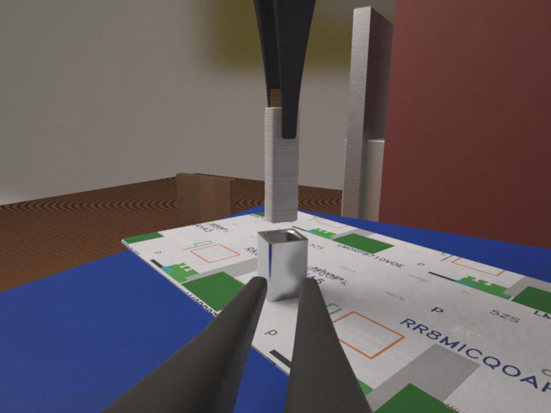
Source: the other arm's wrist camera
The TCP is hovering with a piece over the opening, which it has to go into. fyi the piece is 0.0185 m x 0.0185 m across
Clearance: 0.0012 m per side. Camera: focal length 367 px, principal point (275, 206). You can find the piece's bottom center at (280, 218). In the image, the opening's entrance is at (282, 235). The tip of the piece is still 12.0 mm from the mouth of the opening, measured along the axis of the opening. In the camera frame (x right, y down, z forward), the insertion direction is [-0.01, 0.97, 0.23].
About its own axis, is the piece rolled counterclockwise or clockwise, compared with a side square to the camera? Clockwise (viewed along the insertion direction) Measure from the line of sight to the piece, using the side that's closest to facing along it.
counterclockwise
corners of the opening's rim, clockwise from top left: (262, 232), (290, 229), (302, 238), (272, 242)
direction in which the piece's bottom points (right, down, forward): [-0.01, 0.97, 0.23]
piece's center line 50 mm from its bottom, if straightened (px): (281, 142)
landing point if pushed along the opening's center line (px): (280, 235)
